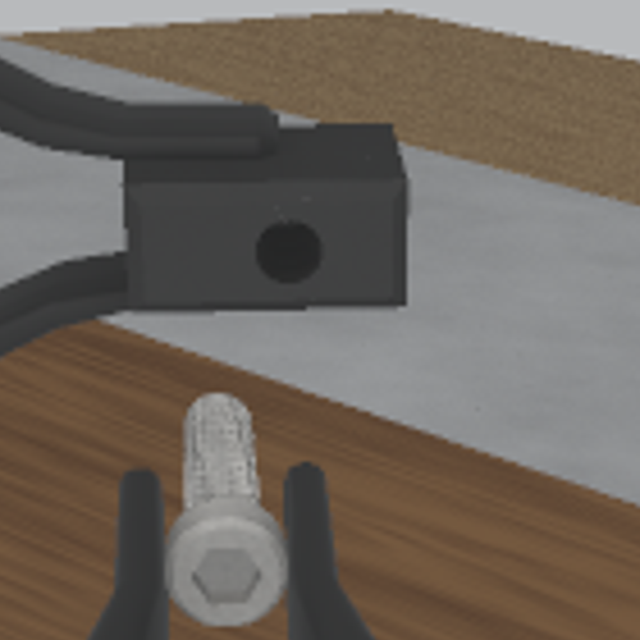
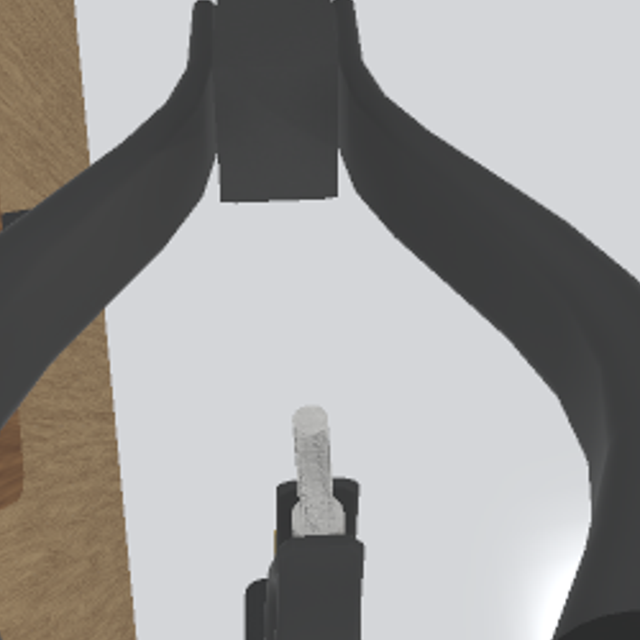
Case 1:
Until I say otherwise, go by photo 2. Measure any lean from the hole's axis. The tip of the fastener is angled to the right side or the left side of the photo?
It is angled to the left side.
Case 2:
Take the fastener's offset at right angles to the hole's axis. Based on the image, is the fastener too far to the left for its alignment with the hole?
No
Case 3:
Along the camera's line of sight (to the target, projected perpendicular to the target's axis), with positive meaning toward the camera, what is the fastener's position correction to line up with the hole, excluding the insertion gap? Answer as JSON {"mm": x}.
{"mm": -8.5}
